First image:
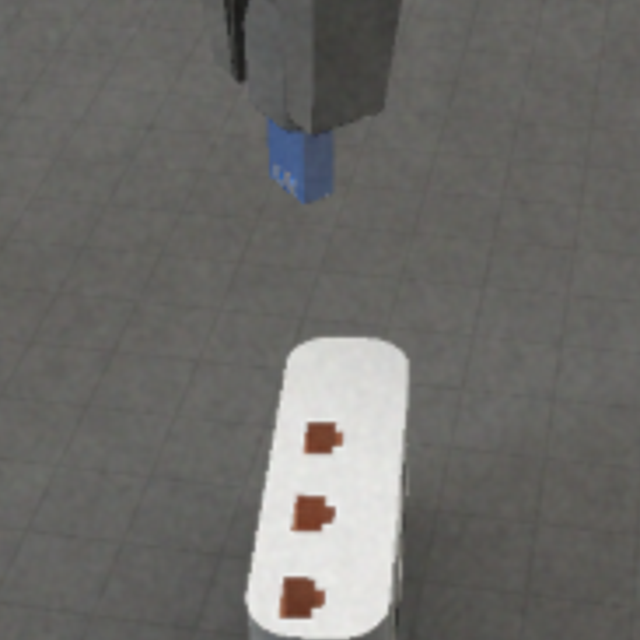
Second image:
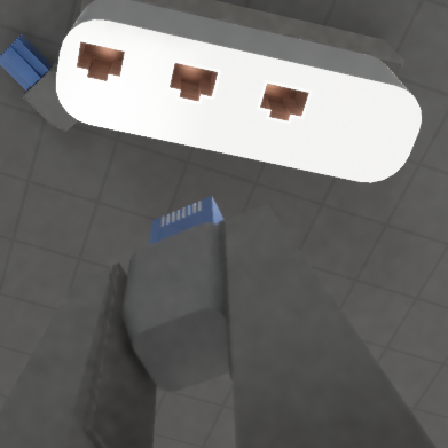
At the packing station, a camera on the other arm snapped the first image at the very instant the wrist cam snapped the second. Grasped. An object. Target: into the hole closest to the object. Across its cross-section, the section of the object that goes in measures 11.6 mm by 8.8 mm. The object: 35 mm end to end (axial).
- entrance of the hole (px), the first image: (309, 513)
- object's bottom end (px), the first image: (301, 186)
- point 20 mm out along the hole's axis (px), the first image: (307, 444)
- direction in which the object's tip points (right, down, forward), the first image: [0.01, 0.67, 0.74]
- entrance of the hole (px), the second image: (193, 79)
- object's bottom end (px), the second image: (189, 222)
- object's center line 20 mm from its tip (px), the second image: (189, 287)
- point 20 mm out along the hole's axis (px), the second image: (193, 103)
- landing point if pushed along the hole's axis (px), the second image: (190, 81)
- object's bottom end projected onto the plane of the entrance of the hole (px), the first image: (312, 516)
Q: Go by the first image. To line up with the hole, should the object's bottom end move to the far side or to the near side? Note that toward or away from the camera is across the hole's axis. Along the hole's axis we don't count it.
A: far side
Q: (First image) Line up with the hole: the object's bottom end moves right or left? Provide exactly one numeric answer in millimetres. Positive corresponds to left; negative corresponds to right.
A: 1
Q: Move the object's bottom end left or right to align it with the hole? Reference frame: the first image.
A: left
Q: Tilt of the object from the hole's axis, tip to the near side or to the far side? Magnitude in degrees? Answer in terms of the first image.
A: 0.0 degrees
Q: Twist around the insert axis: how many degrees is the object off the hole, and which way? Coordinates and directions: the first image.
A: 38.3°, counterclockwise
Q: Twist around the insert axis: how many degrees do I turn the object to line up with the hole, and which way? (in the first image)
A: 38.3°, clockwise
